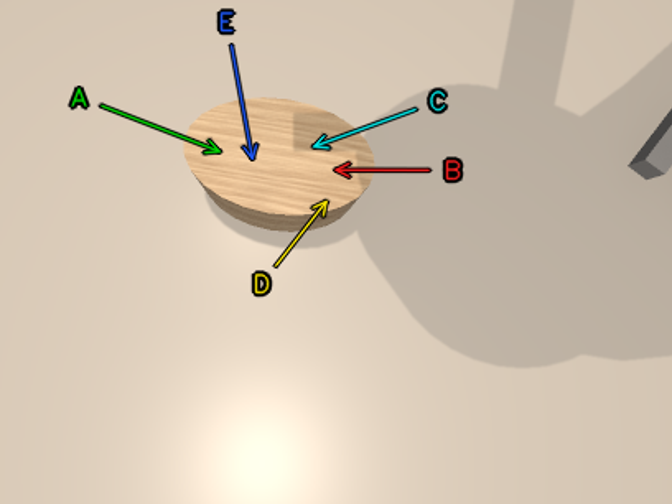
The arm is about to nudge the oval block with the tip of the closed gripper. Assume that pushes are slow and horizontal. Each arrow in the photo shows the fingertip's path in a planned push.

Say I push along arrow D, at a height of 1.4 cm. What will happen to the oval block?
It slides, and turns counterclockwise by about 35° (seen from above).

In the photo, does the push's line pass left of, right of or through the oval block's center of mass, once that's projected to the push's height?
Right of it

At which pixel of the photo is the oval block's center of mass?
[278, 171]

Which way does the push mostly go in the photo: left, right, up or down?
up
